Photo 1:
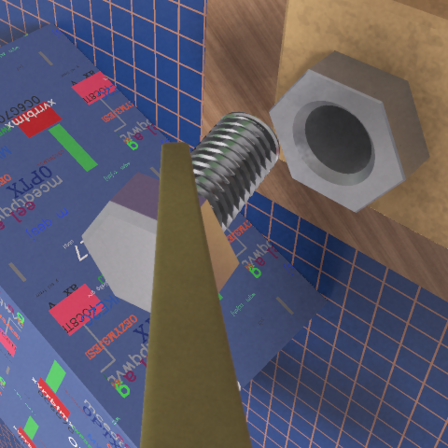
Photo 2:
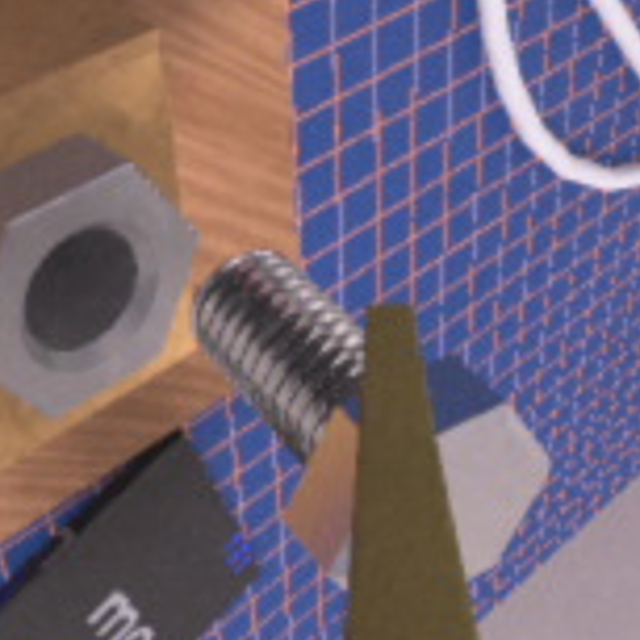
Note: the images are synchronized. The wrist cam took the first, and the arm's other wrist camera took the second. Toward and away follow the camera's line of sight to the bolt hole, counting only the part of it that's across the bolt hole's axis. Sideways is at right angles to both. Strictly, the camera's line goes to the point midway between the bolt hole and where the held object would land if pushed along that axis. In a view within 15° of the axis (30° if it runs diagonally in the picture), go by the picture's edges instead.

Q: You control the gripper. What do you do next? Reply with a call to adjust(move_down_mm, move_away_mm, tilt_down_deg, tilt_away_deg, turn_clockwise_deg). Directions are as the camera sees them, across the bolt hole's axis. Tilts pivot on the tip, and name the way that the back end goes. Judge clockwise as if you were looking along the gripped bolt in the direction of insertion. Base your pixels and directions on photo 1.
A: adjust(11.8, -6.4, -10, 7, 0)
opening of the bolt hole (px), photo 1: x=332, y=144
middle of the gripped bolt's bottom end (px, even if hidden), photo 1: x=248, y=140
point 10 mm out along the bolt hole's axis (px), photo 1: x=305, y=165
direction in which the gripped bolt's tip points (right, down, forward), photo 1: [0.52, -0.56, 0.65]
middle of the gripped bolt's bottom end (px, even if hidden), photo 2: x=242, y=301
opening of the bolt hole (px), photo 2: x=92, y=297
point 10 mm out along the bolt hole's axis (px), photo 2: x=142, y=333
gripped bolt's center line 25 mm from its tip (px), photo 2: x=351, y=417
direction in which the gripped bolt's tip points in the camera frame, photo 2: [-0.55, -0.55, 0.63]
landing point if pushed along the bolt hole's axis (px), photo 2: x=176, y=258
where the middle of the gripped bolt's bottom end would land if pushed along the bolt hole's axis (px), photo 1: x=283, y=115
